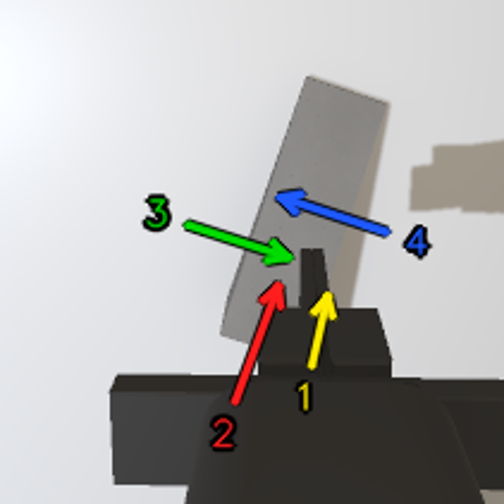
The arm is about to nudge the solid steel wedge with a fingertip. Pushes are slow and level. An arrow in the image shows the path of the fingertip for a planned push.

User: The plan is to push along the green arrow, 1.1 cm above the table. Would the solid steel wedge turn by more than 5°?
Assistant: Yes.
